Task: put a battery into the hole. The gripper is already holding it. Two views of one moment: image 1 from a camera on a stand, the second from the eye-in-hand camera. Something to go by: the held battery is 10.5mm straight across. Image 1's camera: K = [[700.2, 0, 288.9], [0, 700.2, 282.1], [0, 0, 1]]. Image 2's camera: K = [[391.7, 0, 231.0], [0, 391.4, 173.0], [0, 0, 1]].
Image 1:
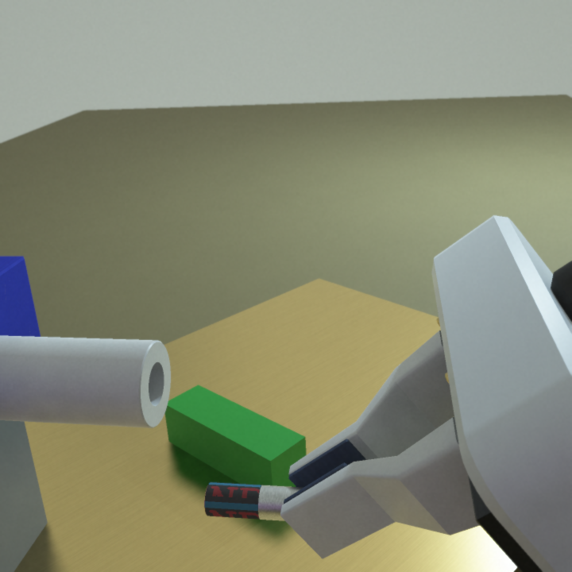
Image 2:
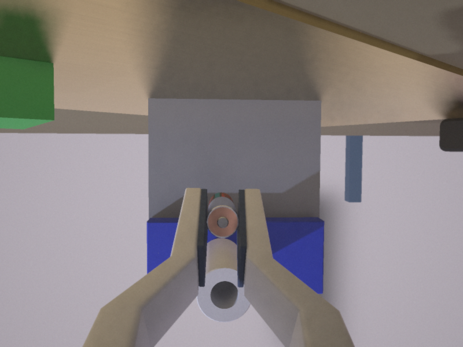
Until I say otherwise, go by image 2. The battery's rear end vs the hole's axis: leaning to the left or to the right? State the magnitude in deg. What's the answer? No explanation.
1 degree left
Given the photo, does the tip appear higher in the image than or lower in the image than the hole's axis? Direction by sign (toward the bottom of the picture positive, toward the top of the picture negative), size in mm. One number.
-43.8
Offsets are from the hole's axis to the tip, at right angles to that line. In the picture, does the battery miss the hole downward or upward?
It misses upward in the picture.
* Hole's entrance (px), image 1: [156, 384]
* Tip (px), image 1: [208, 499]
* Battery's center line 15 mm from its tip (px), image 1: [253, 501]
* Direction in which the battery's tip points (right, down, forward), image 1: [-0.99, -0.01, 0.15]
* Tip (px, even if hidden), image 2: [221, 204]
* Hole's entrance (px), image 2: [224, 295]
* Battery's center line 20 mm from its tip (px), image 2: [221, 211]
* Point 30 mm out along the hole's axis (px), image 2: [227, 322]
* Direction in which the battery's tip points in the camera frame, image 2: [-0.04, -0.05, 1.00]
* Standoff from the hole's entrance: 11.2 mm
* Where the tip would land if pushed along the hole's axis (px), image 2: [220, 201]
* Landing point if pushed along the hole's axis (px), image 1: [175, 496]
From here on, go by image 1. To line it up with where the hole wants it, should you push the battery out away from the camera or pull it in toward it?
Pull in
